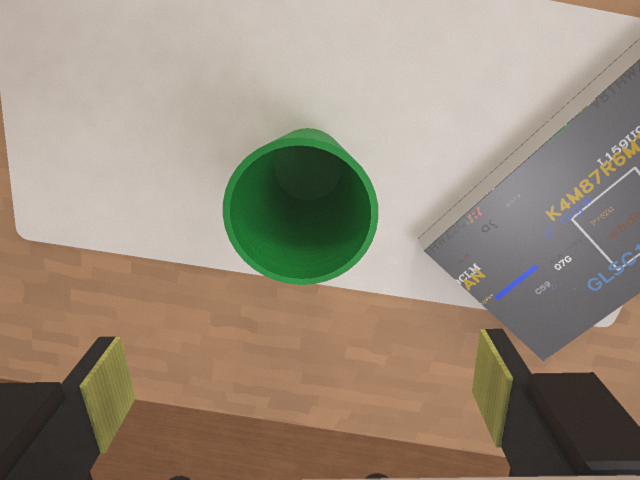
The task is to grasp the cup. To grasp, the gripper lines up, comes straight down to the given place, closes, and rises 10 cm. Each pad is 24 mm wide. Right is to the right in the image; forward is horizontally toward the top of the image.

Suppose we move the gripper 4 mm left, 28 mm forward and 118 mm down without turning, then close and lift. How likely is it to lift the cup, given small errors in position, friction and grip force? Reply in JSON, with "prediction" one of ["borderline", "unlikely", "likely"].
{"prediction": "likely"}

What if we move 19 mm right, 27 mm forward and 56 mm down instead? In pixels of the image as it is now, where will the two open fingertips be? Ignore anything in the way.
(222, 222) and (489, 215)

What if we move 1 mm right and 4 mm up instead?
(125, 377) and (483, 371)
